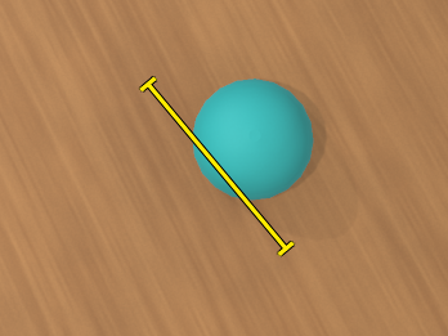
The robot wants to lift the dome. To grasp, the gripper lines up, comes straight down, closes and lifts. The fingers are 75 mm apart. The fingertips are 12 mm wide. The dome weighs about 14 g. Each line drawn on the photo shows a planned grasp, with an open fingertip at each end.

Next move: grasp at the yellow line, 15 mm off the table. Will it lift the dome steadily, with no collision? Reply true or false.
false
